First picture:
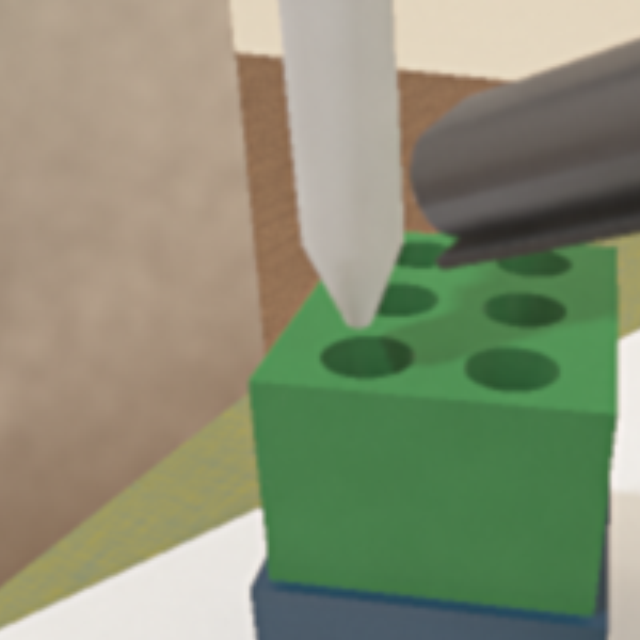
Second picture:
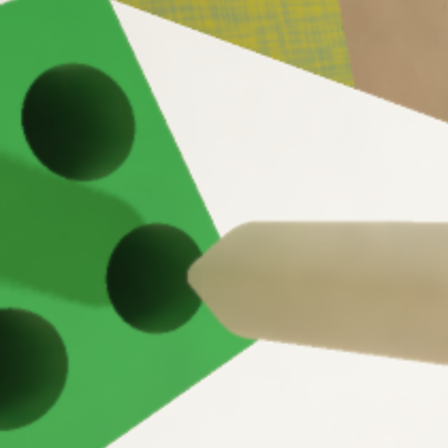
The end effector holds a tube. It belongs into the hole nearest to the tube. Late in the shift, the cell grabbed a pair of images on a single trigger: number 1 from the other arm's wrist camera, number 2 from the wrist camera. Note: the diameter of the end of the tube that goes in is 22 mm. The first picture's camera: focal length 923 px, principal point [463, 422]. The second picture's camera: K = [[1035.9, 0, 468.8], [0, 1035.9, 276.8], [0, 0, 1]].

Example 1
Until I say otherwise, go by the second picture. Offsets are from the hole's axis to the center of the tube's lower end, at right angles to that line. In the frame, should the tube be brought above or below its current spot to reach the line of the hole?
Below
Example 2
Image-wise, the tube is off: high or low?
High
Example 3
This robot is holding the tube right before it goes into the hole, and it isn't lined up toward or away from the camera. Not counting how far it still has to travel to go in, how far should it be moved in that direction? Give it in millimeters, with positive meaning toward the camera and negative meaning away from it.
+3 mm
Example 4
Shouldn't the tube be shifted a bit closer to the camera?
Yes
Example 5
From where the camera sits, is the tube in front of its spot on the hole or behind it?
behind
